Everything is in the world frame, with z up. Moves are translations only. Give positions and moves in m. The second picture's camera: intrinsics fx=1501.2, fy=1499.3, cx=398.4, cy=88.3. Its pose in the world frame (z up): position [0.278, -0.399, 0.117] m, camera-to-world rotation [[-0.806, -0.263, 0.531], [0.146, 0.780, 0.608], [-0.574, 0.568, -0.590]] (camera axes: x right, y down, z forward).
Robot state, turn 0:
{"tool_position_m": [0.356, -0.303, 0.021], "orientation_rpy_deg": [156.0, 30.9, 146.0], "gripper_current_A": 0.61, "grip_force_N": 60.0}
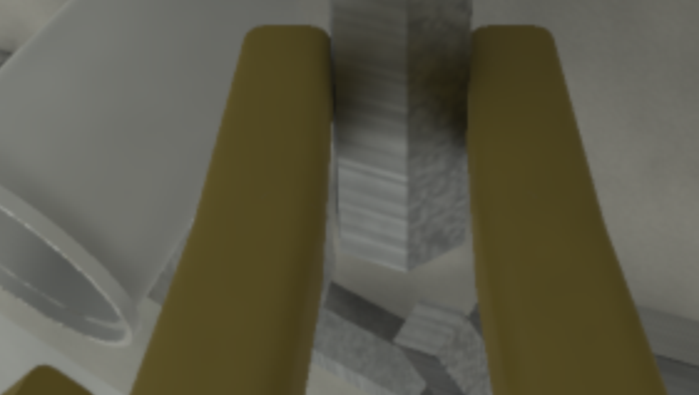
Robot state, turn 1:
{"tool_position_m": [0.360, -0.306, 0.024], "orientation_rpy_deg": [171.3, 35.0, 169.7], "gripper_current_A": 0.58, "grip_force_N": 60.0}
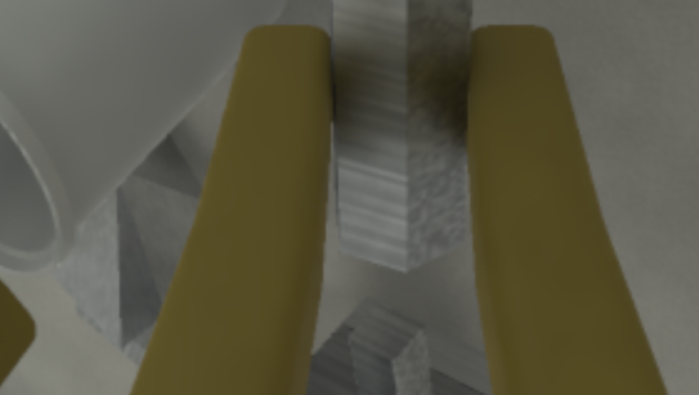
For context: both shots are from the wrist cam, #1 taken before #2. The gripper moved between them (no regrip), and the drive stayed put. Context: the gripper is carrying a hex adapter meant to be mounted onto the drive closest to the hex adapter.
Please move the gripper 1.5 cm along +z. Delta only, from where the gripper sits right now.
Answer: [0.000, 0.000, 0.015]
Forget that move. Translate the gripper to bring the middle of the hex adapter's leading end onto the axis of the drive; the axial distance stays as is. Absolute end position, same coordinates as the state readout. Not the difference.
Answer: [0.360, -0.306, 0.028]
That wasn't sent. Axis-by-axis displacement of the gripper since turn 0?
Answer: [0.004, -0.003, 0.003]
